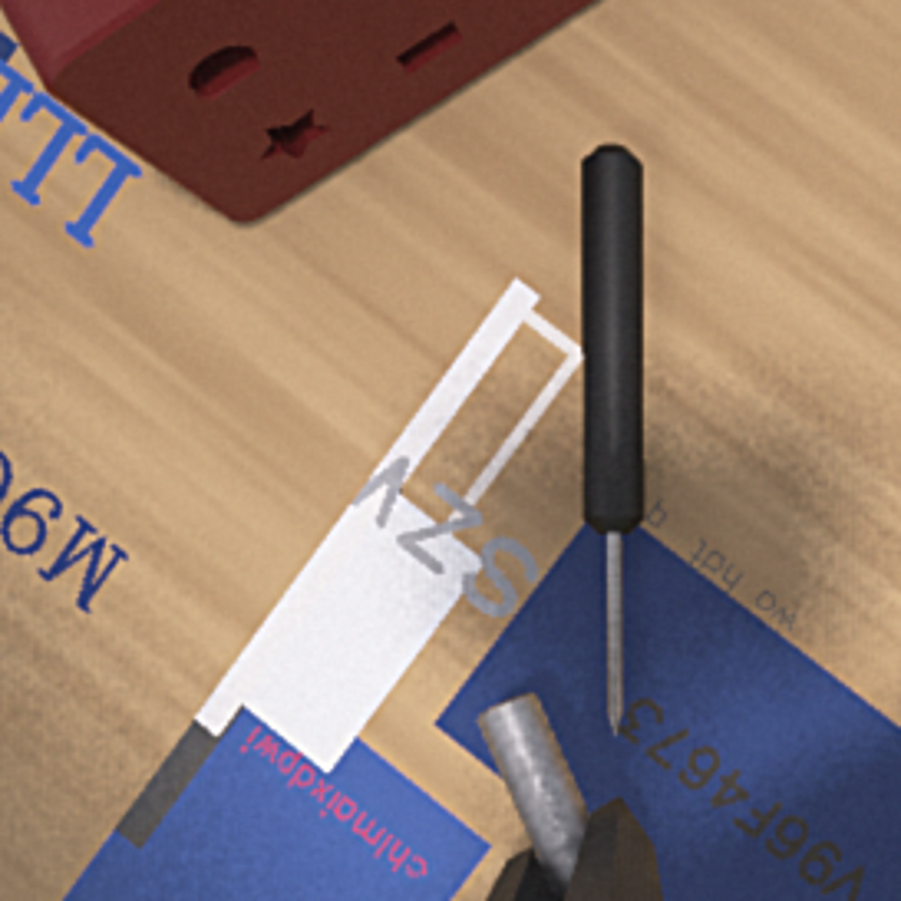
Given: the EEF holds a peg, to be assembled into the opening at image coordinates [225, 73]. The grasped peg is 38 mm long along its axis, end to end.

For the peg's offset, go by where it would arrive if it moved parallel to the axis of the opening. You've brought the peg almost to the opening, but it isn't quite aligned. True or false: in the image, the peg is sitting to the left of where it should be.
True
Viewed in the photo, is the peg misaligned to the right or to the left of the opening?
Left
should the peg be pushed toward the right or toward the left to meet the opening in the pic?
toward the right
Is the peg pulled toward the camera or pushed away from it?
pushed
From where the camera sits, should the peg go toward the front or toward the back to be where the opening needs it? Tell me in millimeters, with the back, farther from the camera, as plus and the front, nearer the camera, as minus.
-5.0 mm
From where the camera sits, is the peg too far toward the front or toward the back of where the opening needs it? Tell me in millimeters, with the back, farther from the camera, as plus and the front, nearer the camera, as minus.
+5.0 mm
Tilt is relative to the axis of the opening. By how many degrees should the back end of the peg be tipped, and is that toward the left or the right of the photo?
5°, toward the right.
